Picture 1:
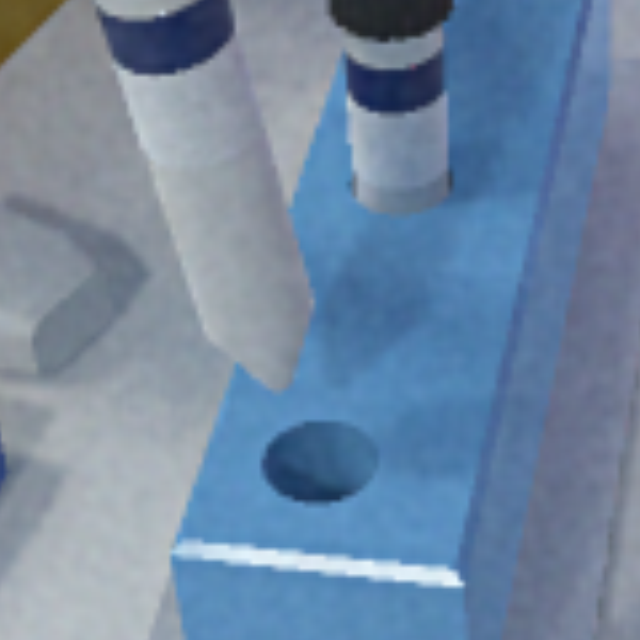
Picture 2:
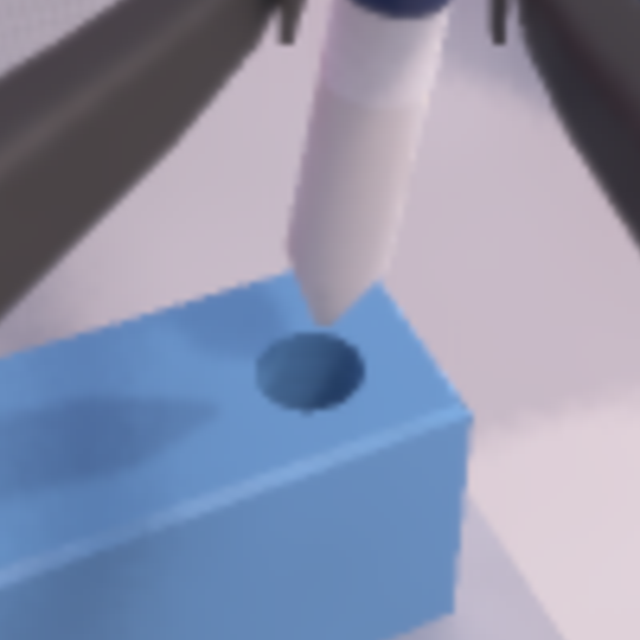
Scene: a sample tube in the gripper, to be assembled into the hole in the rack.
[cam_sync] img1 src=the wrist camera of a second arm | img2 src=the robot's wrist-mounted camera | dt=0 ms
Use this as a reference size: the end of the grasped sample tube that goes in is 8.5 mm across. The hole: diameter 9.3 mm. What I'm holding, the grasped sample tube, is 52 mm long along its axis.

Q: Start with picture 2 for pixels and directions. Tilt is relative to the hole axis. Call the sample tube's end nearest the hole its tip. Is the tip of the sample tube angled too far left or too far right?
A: Too far left
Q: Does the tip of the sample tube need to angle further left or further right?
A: Further right
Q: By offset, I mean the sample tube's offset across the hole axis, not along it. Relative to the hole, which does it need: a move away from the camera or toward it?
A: away
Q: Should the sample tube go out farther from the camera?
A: Yes
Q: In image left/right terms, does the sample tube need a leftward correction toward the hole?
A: Yes
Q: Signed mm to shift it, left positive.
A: 1.0 mm
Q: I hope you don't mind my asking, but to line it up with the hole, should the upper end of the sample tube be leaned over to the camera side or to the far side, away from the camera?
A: Far side
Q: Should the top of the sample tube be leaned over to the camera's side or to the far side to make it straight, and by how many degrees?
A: To the far side, 4 degrees.
